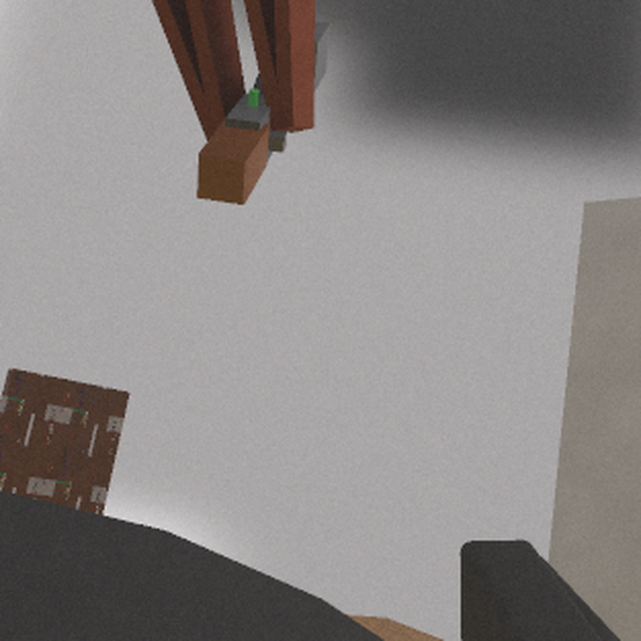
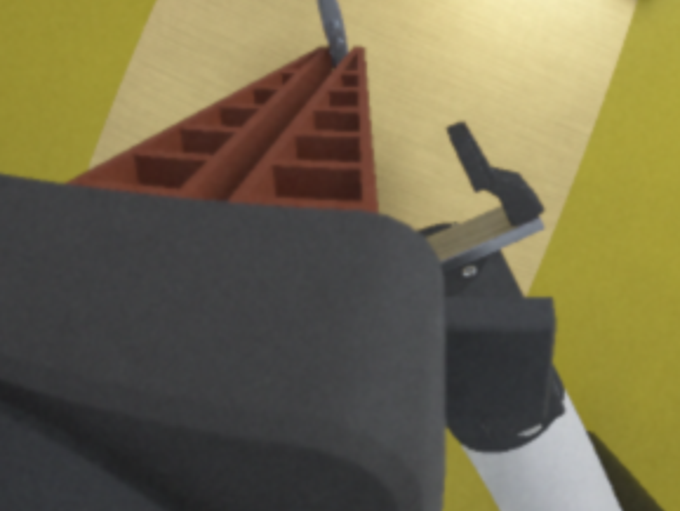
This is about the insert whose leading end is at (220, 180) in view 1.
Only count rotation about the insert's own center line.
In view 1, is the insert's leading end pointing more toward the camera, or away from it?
Toward
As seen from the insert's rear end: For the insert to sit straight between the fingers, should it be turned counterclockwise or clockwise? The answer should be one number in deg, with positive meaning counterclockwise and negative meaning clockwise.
-22
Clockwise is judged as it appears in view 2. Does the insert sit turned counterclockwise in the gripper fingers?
Yes
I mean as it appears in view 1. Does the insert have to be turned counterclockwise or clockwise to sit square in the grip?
Counterclockwise
